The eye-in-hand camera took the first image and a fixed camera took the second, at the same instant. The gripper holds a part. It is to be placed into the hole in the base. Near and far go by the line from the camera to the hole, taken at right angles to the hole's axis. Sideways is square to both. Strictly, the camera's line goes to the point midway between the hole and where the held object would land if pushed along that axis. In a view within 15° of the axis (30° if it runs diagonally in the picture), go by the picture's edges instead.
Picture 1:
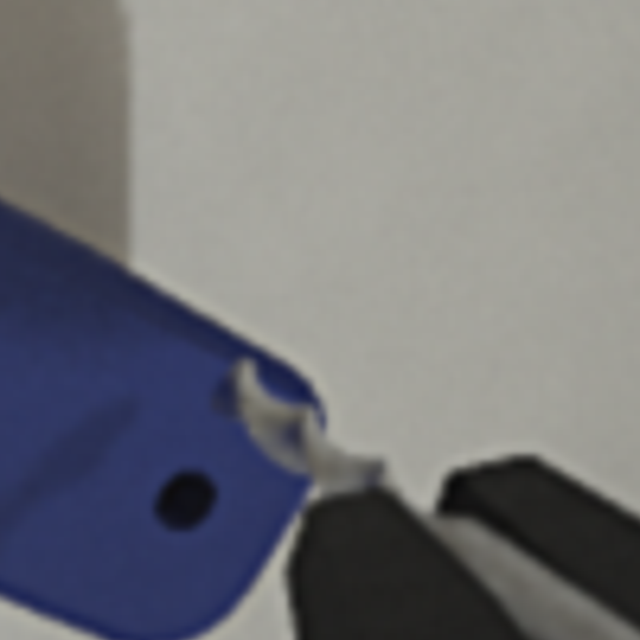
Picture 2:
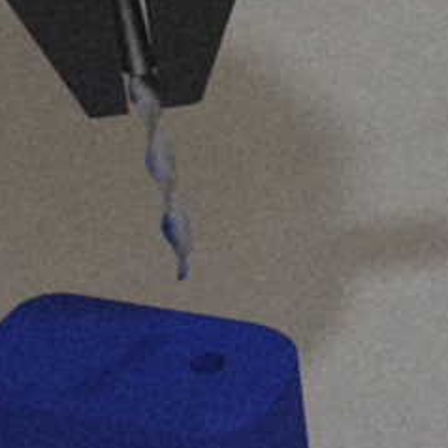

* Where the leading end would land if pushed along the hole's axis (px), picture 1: (186, 355)
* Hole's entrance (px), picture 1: (185, 501)
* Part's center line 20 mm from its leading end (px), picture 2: (154, 133)
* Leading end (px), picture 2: (186, 271)
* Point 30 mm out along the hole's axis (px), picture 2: (173, 151)
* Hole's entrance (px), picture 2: (206, 363)
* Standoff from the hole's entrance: 6.9 mm
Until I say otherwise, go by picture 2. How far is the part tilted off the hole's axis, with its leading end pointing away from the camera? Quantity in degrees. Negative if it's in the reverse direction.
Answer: 0
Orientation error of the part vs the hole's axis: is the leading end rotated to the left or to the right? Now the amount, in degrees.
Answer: 3° right
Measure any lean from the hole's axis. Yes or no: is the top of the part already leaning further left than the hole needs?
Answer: yes
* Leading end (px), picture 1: (231, 385)
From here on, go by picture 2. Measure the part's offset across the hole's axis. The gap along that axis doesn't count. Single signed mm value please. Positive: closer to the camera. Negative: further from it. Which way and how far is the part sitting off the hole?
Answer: -10.4
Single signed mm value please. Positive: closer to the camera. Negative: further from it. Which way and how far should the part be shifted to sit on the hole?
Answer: 10.4
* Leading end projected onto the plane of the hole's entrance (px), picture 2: (193, 316)
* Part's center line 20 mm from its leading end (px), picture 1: (374, 495)
